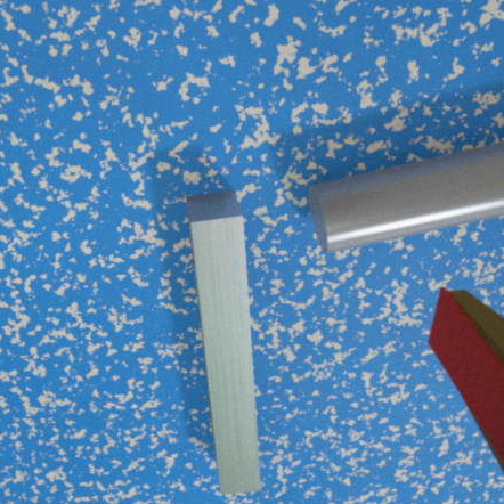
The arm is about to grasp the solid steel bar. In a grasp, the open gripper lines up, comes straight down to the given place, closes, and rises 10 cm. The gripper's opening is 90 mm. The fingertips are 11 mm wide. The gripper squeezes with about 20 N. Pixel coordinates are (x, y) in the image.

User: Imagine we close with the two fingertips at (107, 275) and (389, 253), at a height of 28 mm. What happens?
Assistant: The fingers miss it, and close on air.
